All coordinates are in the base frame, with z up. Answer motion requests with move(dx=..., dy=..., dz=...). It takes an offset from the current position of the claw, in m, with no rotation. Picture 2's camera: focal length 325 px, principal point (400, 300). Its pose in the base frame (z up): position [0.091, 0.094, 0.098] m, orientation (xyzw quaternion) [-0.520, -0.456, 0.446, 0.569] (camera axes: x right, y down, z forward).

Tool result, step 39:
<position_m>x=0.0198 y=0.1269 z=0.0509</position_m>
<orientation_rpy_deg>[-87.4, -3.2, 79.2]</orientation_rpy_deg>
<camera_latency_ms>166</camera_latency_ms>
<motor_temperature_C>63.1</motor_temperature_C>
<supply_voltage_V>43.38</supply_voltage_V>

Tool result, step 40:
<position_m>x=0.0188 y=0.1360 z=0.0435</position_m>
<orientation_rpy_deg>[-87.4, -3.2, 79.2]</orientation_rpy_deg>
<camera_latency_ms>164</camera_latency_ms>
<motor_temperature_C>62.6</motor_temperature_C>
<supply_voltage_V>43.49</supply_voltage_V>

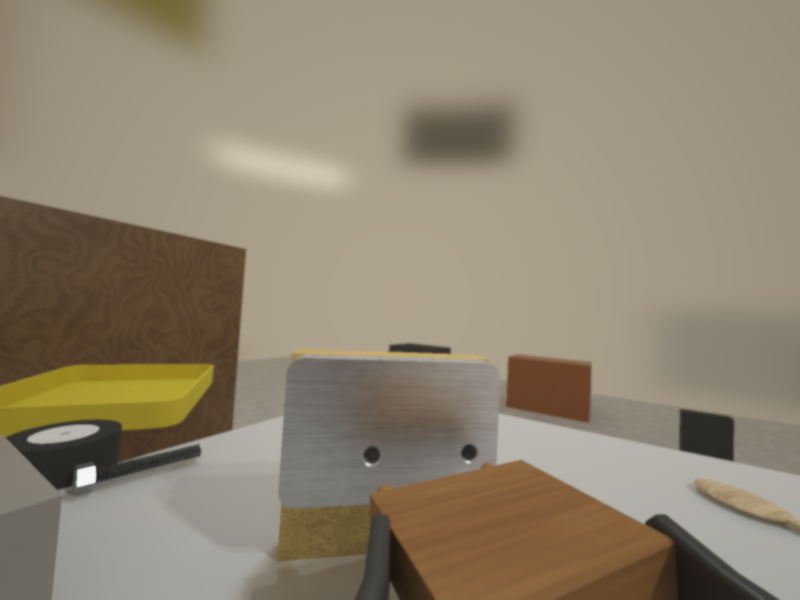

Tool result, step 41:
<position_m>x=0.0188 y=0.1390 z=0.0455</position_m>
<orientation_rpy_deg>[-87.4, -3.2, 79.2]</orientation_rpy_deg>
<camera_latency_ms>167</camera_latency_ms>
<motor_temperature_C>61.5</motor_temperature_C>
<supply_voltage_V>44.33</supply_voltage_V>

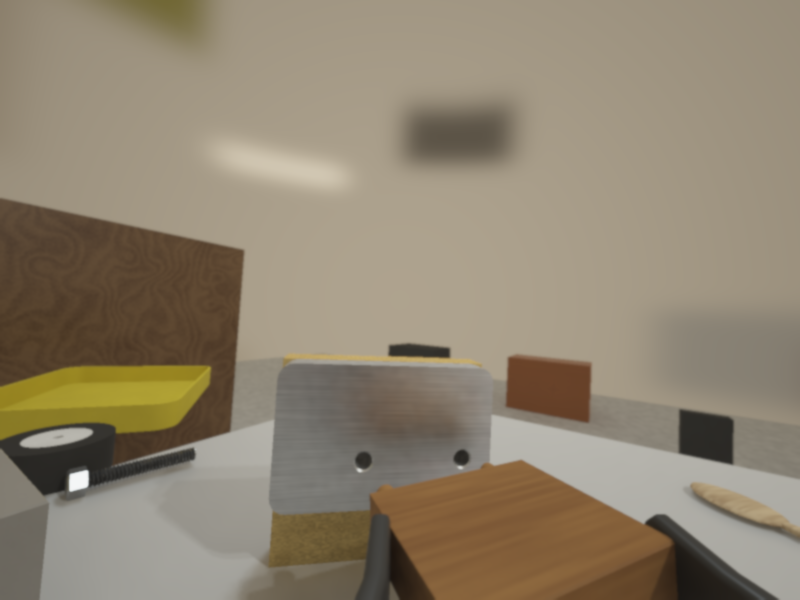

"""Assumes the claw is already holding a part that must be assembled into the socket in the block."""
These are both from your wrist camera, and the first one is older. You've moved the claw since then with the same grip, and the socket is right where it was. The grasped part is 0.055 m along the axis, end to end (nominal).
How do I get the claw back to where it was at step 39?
move(dx=0.0010, dy=-0.0121, dz=0.0054)
